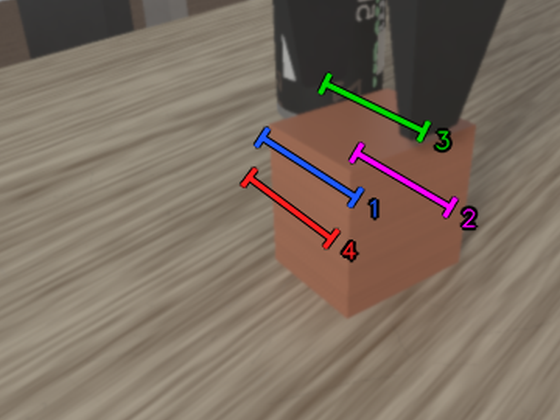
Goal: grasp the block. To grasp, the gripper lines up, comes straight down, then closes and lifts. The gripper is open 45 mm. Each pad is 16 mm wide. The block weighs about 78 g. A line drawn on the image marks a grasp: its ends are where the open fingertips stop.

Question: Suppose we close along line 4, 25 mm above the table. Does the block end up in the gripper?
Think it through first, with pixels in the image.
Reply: Open fingertips: (249, 177) and (331, 238)
Way in: a finger hits the block at (357, 161).
Answer: No.
